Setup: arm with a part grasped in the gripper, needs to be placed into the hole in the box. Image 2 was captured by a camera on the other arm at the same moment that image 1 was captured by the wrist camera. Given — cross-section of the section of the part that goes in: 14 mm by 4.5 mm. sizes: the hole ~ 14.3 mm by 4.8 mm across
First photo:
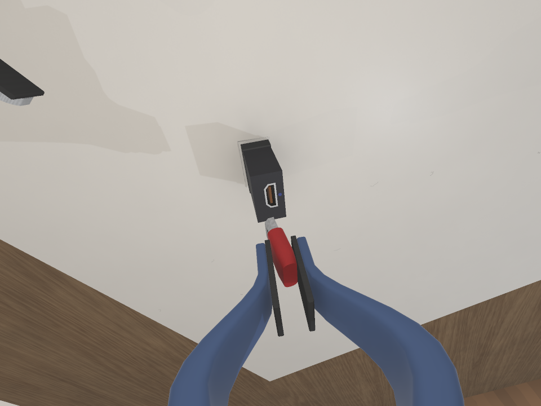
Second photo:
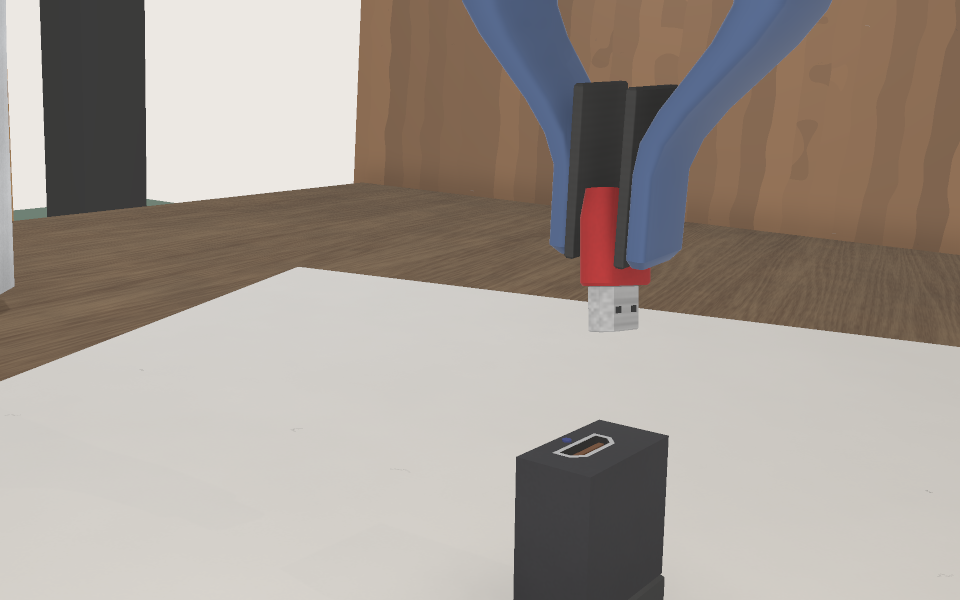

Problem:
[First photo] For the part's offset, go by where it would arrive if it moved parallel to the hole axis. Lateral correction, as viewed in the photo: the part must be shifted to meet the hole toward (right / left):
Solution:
Right
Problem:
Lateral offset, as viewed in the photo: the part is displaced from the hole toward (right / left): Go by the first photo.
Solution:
Left
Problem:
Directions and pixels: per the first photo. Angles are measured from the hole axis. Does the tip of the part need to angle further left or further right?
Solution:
Further right
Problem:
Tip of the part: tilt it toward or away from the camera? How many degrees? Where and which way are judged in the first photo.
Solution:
Away, 6.6°
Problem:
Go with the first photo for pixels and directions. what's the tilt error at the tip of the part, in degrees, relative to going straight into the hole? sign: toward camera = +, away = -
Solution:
+6.6°
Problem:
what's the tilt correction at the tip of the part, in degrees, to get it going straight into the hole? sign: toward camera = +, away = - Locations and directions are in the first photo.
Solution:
-6.6°
